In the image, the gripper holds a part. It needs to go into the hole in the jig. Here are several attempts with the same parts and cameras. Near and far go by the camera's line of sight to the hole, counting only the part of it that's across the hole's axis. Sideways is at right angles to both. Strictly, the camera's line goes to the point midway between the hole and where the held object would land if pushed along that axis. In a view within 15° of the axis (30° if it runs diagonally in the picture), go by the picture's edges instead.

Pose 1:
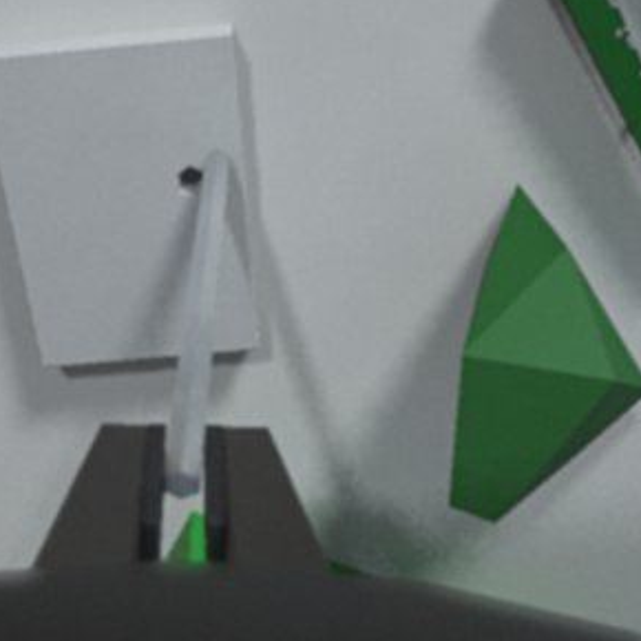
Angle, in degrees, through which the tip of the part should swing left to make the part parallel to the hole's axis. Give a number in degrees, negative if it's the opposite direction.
2
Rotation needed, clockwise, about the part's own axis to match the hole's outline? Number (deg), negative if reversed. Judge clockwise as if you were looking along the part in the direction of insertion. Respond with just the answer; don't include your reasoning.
-8
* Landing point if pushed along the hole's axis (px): [217, 159]
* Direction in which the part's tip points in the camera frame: [0.04, -0.65, 0.76]

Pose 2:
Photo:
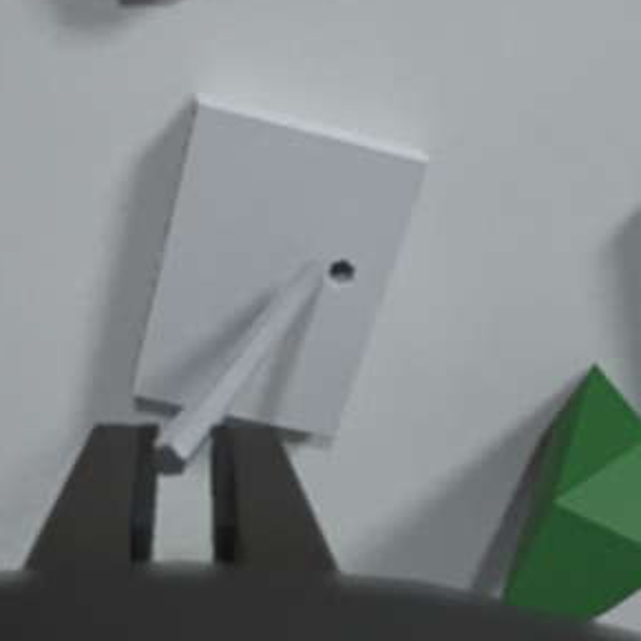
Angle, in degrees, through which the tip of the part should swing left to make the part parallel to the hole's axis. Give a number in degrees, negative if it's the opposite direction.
15
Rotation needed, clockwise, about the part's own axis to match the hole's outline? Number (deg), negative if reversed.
-1
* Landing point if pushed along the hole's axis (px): [311, 262]
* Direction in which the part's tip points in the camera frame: [0.27, -0.38, 0.88]

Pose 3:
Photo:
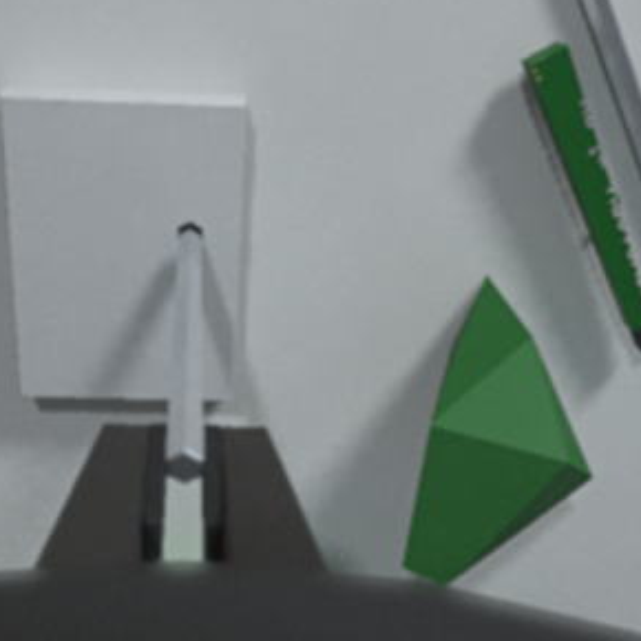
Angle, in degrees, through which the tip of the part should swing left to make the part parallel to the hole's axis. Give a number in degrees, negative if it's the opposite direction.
0
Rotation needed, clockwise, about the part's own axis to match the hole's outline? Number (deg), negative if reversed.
0
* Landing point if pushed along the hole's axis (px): [189, 236]
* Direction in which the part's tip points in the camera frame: [-0.04, -0.46, 0.89]

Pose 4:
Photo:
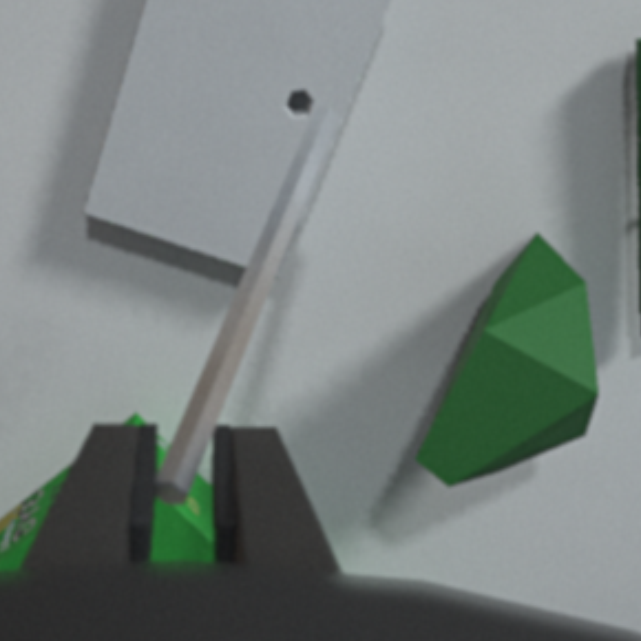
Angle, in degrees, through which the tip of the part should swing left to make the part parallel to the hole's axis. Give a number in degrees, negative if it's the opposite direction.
18
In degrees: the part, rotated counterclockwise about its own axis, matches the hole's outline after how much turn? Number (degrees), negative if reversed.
-3
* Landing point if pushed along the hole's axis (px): [306, 88]
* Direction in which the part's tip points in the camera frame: [0.28, -0.72, 0.64]

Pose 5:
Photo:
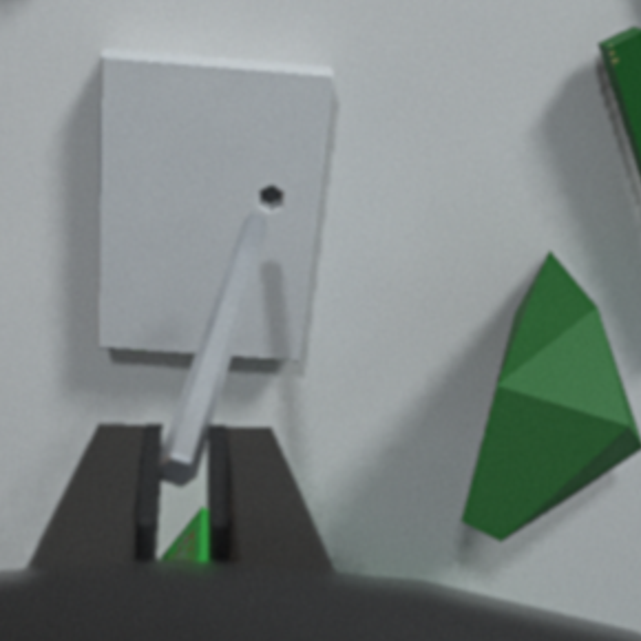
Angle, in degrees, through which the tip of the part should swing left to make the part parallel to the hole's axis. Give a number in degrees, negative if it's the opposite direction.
8
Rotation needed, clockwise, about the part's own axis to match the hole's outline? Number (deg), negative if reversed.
17
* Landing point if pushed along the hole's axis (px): [253, 199]
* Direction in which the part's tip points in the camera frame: [0.13, -0.50, 0.86]

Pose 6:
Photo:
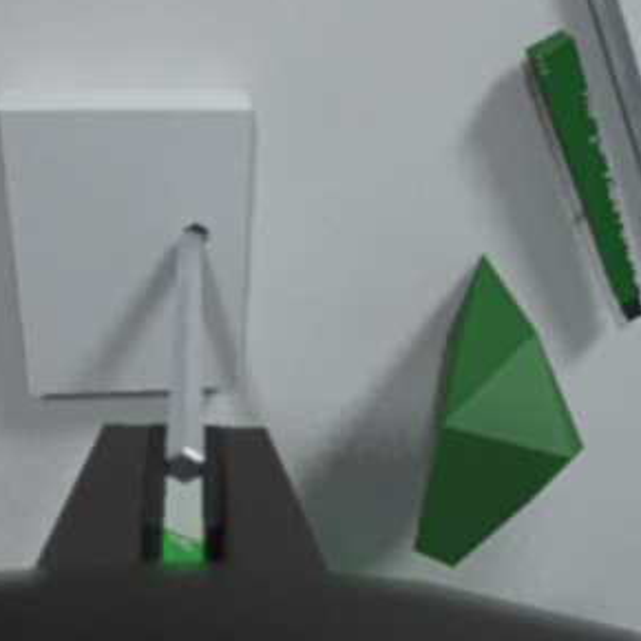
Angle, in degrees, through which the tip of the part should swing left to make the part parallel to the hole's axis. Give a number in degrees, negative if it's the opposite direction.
3
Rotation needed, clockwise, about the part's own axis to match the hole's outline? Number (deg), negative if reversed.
-1
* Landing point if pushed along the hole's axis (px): [188, 237]
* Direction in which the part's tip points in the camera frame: [-0.04, -0.46, 0.89]
